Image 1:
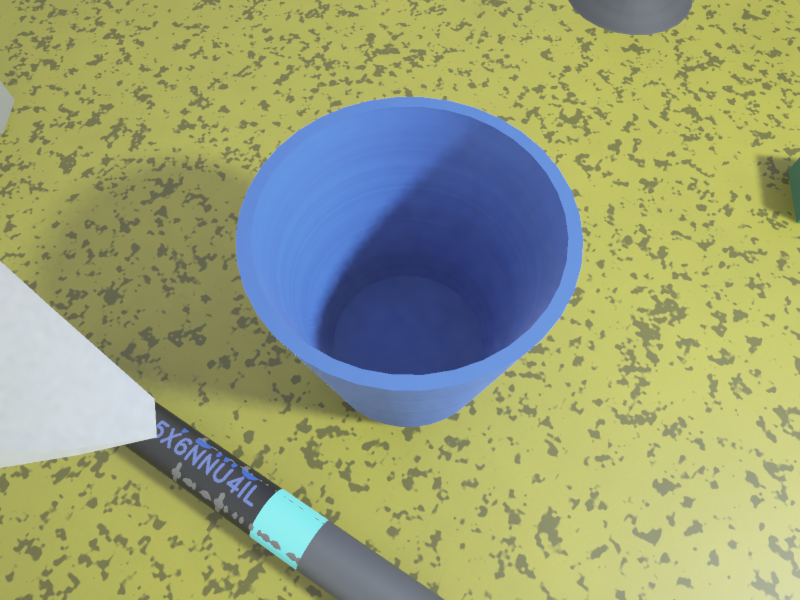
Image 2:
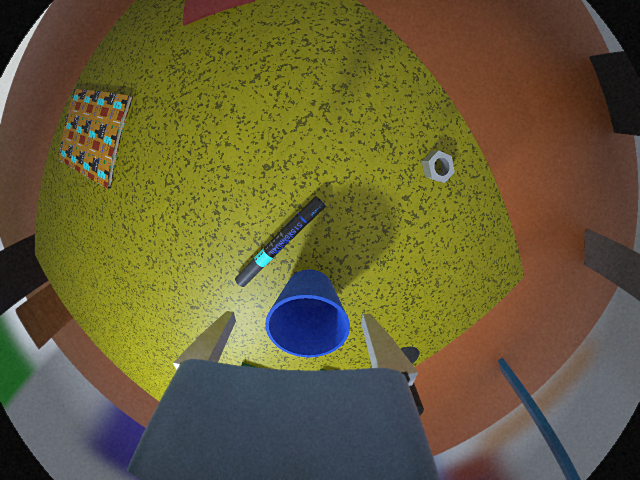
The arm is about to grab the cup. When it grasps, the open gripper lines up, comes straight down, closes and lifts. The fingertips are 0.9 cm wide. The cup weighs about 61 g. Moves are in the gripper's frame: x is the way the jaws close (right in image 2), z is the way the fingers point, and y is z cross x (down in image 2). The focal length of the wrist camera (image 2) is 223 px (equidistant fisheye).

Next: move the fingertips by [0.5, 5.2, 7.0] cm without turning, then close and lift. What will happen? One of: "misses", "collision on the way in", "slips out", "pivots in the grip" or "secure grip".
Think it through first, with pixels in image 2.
Open fingertips: [267, 314] and [350, 315]
Their height above the table: 5.2 cm
Way in: clear.
The fingers overlap it by 2.3 cm from their tips.
Width at the pads: 8.1 cm
Once gripped, the pads press on it head-on.
Weight: about 61 g
Center of mass: [308, 305], 0.1 cm horizontally from the middle of where it's gripped
The pads can hold that.
Answer: secure grip
